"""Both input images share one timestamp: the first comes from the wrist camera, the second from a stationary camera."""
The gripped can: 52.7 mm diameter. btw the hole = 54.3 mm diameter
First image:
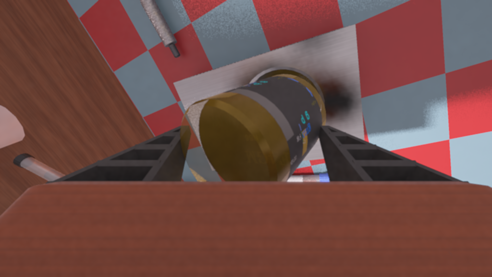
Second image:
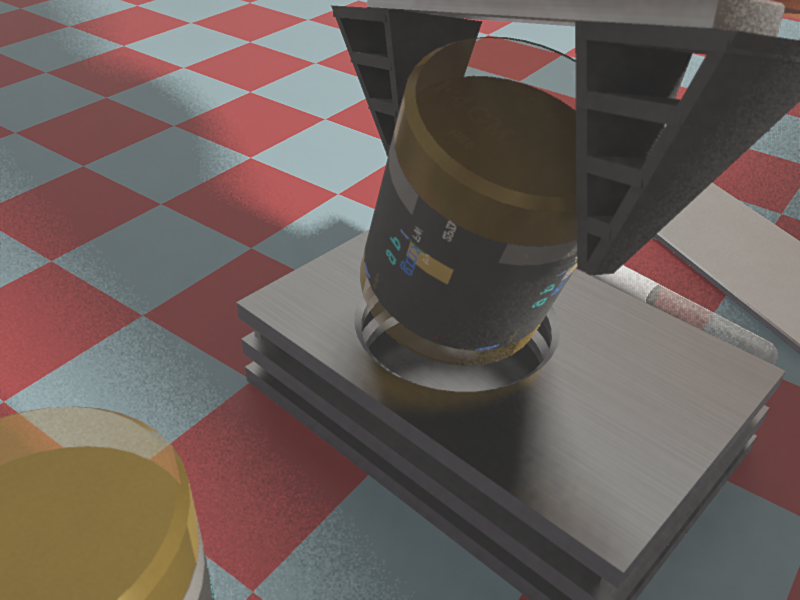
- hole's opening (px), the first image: (281, 109)

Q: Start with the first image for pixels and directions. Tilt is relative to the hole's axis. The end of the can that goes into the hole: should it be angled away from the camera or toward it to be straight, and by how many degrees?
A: Away from the camera, 4°

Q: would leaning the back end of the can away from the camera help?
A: no
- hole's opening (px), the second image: (456, 319)
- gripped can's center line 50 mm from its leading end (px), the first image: (241, 145)
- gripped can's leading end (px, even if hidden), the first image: (286, 114)
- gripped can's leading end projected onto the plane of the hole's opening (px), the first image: (287, 110)
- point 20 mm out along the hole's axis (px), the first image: (277, 120)
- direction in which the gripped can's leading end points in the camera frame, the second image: [-0.19, 0.56, 0.81]
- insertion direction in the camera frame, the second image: [-0.02, 0.79, 0.62]
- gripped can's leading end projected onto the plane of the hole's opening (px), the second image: (449, 310)

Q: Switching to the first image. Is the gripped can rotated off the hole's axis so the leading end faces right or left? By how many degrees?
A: right, 19 degrees

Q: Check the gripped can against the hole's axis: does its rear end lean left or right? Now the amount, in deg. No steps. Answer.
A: left, 19 degrees
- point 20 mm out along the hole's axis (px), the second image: (461, 261)
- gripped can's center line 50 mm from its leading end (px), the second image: (504, 163)

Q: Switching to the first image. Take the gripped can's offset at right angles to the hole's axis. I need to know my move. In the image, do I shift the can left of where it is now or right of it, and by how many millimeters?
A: Left of it, 4 mm

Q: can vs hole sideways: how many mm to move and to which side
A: 4 mm, left
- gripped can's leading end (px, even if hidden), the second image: (451, 287)

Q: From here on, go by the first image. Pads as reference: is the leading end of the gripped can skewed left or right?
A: right
